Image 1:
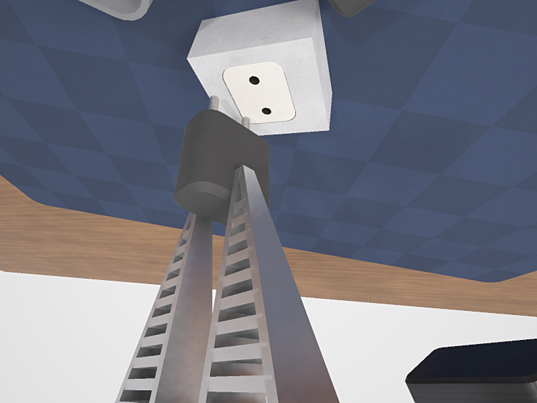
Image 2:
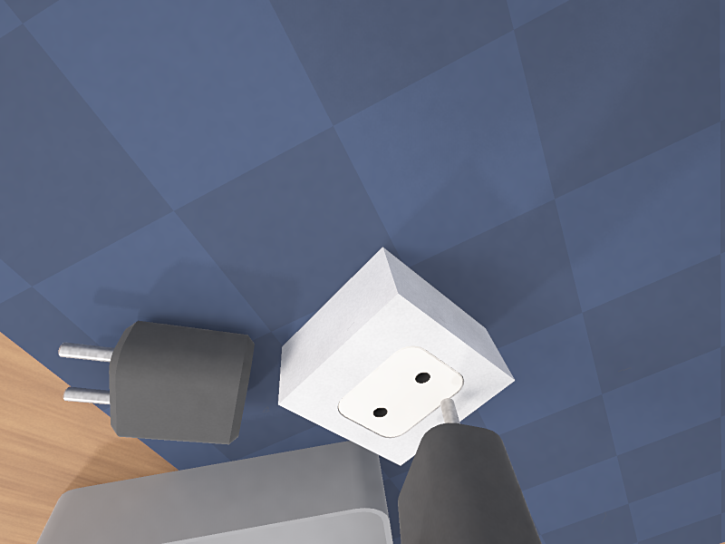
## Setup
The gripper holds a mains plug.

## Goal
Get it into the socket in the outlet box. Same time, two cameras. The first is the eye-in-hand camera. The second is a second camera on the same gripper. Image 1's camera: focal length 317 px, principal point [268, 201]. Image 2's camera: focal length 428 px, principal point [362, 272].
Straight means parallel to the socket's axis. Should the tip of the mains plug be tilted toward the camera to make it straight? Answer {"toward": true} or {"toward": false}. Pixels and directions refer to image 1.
{"toward": true}
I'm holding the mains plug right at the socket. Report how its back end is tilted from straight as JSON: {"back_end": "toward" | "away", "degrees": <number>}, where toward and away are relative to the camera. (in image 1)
{"back_end": "toward", "degrees": 4}
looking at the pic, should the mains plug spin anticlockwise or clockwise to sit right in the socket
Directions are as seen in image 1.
clockwise
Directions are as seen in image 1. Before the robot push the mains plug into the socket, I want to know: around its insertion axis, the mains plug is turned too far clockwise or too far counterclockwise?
Too far counterclockwise
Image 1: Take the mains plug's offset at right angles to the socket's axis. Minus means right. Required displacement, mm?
-12 mm
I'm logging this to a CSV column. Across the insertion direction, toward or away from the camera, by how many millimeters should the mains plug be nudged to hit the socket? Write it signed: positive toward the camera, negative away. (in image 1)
8
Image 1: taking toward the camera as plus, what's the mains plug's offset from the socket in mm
-8 mm
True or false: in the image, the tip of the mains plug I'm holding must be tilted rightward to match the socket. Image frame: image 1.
True
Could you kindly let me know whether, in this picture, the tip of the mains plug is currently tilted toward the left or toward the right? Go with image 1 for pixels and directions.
The tip is tilted toward the left.
